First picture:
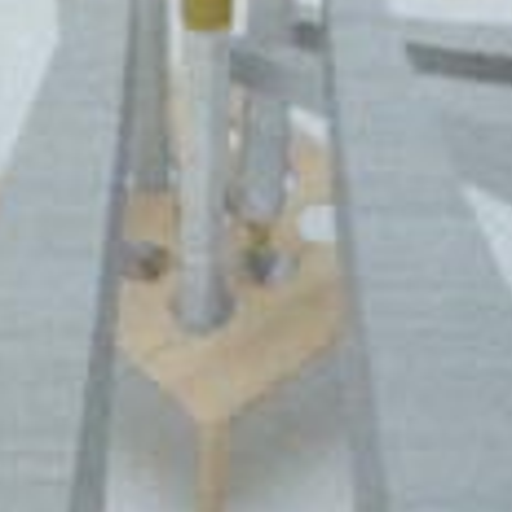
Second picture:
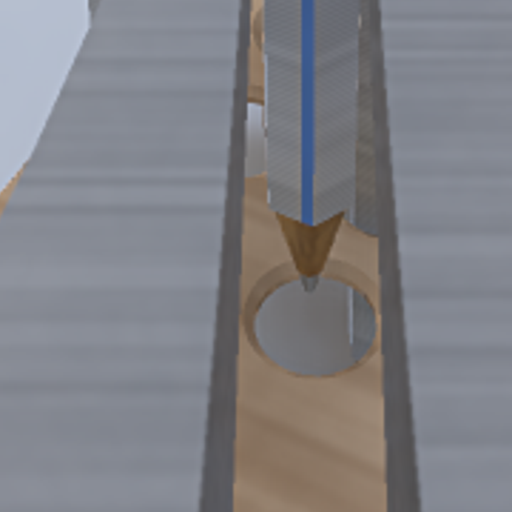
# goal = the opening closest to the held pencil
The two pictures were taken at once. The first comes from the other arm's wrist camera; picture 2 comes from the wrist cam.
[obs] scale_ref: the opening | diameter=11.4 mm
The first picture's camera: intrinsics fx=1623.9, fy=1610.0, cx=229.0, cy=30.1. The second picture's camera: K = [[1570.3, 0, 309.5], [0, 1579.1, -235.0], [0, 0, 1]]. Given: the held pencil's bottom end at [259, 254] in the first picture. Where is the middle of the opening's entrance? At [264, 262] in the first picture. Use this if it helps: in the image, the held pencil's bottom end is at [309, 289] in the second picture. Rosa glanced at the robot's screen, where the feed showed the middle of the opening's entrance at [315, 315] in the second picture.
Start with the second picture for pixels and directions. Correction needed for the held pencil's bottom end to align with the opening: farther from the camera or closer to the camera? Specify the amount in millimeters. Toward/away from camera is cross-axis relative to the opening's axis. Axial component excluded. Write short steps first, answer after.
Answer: The second picture: leading end at [309, 289], opening at [315, 315]
The first picture: leading end at [259, 254], opening at [264, 262]
Let g be the gap along the axis, d the offset away from the second picture's camera, and s the offset to the right in the second picture
s ≈ -0.5 mm
In the second picture it looks 2.2 mm out along the axis: 0.61 g + 0.79 d = 2.2
In the first picture it looks -1.1 mm across the axis (right is positive): -0.95 d + 0.3 s = -1.1
Solving: g = 2.3 mm, d = 1.0 mm
=> 1.0 mm closer

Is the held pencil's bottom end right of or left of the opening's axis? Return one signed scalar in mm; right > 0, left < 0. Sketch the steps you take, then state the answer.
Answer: Leading end at [309, 289], opening at [315, 315]
Gap along the axis ≈ 2.3 mm
Pushed straight in, it lands at [310, 306]
Its miss has a component of 5.6 px left
Scale that way ≈ 10.79 px/mm
Offset = 5.6 / 10.79 = 0.5 mm
=> -0.5
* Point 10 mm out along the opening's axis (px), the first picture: [266, 228]
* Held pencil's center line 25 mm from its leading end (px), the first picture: [263, 166]
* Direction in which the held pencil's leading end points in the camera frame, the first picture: [-0.02, 0.76, 0.65]
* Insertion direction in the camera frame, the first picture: [-0.02, 0.76, 0.65]
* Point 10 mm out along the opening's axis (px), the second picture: [315, 242]
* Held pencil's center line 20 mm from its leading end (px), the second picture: [309, 134]
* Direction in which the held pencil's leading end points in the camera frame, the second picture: [0.00, 0.84, 0.55]
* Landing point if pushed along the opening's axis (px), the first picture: [258, 262]

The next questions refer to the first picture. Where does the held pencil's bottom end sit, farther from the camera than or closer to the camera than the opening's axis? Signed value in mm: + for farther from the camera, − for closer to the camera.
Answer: -0.2
